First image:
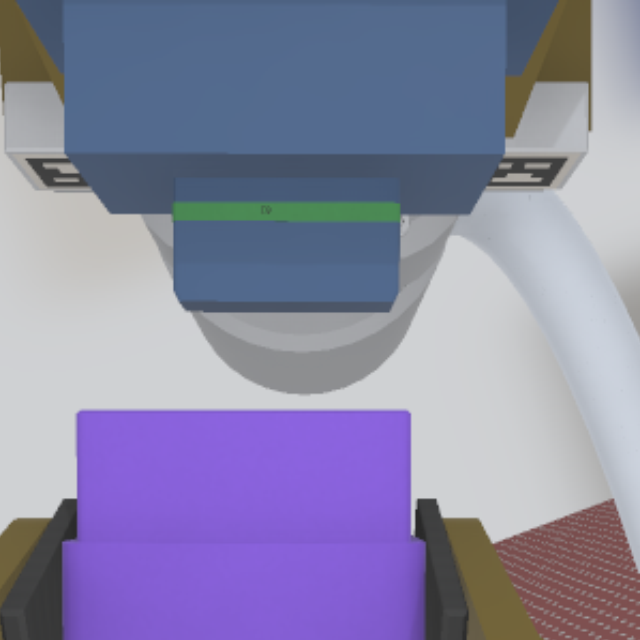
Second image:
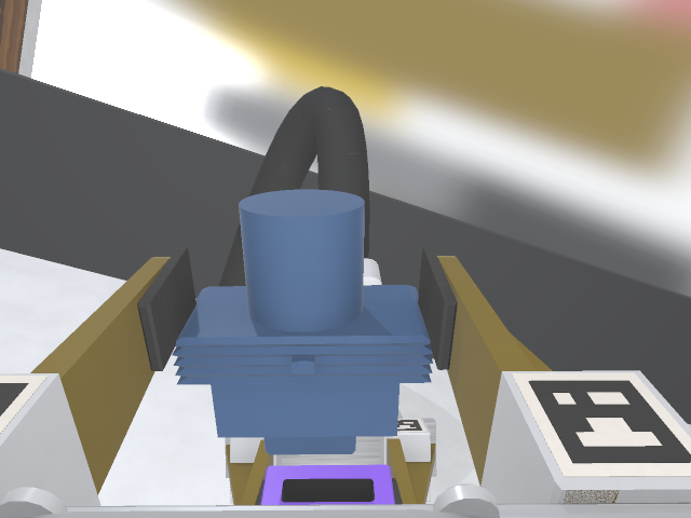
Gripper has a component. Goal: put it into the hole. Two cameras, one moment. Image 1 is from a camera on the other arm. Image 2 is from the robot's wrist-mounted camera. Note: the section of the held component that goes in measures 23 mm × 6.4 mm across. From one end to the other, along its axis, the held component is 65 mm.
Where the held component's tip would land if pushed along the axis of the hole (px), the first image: (287, 412)
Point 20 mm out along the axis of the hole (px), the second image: (327, 429)

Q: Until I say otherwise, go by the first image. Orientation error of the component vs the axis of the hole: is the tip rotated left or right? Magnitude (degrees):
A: Left, 0.2°
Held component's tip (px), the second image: (311, 445)
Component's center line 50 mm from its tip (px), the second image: (304, 269)
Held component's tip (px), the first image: (287, 307)
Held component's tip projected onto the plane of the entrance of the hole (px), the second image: (312, 477)
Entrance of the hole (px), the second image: (328, 490)
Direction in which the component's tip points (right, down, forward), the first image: [0.00, 1.00, 0.04]
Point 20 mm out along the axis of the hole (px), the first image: (248, 230)
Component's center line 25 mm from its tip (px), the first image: (287, 63)
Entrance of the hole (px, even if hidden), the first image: (248, 415)

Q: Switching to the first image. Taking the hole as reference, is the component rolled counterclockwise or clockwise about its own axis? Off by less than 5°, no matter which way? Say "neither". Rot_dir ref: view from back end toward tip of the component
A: neither

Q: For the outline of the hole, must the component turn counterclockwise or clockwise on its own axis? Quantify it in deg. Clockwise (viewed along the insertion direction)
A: Counterclockwise, 0.2°
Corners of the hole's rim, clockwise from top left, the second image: (283, 479), (373, 478), (375, 501), (280, 502)

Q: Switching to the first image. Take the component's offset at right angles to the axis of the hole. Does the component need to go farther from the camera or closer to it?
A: Farther from the camera, by 4.4 mm.

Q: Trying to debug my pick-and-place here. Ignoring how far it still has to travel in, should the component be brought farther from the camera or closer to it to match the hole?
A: Farther
